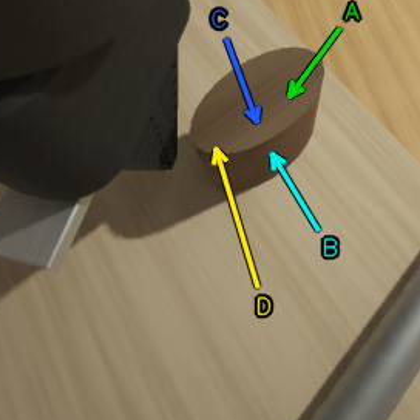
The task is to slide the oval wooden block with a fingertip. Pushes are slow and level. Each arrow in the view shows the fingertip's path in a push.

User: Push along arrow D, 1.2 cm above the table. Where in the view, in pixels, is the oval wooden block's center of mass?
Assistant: (261, 122)

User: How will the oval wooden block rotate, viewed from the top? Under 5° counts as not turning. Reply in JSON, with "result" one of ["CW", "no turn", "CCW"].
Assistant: {"result": "CW"}
